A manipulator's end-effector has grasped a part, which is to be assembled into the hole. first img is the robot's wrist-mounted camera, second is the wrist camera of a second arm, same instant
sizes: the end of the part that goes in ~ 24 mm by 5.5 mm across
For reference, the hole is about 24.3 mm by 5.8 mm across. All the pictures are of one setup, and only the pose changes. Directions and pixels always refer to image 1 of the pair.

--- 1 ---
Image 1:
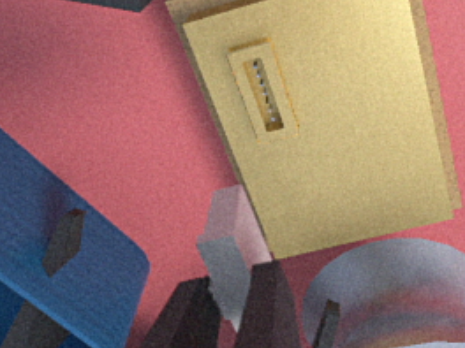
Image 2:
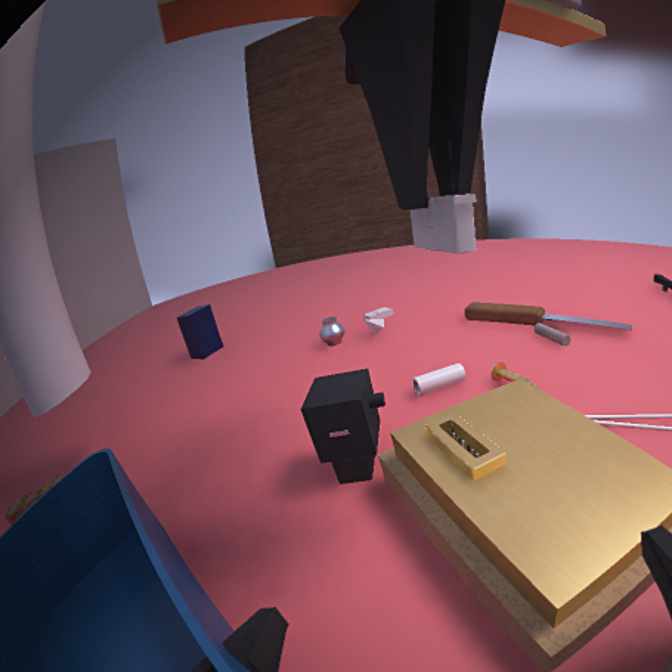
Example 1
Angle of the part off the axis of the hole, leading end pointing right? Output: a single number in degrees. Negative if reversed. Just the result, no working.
0.0

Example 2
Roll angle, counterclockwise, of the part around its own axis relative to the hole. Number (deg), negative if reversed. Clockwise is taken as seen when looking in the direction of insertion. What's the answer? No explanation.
0.0

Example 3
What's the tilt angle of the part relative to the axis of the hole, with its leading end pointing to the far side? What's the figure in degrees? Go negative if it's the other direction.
0.0

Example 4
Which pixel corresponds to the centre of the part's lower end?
x=248, y=238

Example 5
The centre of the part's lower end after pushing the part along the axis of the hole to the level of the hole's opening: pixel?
x=263, y=96

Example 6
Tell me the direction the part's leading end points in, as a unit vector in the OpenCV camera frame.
[0.00, -0.40, 0.92]

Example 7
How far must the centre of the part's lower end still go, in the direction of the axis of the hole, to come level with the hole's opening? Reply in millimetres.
63.0 mm

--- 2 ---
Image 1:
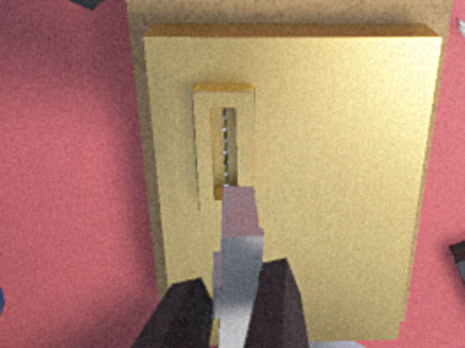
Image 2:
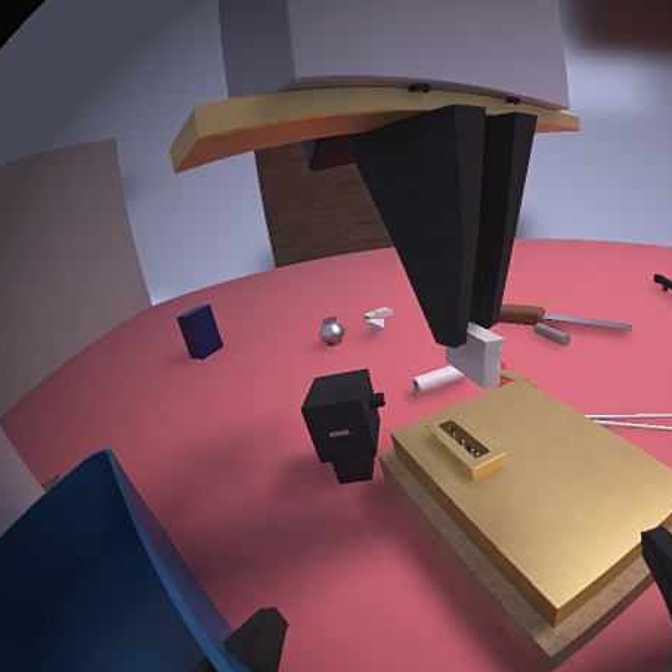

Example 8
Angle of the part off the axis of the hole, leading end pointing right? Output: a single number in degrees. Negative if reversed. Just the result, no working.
-5.4

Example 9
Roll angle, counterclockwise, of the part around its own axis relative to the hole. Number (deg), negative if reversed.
-3.9

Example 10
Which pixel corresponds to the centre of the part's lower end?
x=235, y=239

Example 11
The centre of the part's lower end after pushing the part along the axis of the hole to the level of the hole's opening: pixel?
x=240, y=167

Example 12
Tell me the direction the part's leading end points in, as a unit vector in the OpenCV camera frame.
[-0.15, -0.39, 0.91]

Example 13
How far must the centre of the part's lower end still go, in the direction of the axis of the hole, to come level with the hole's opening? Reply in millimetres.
24.7 mm
